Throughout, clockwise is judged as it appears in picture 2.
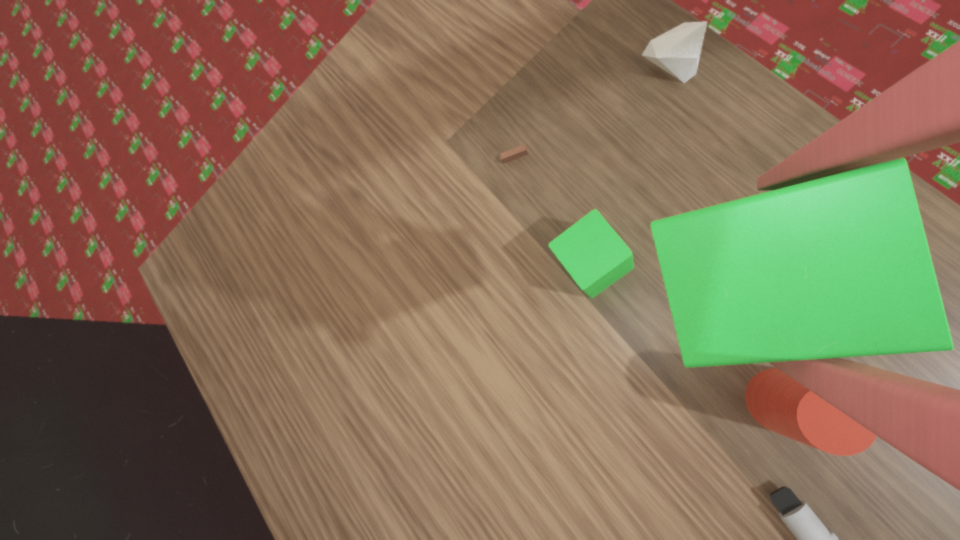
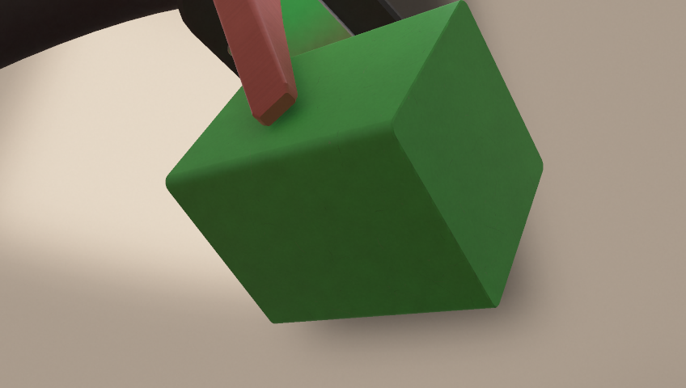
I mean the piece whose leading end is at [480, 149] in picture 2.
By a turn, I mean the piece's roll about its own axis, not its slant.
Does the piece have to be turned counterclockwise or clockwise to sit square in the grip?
Counterclockwise
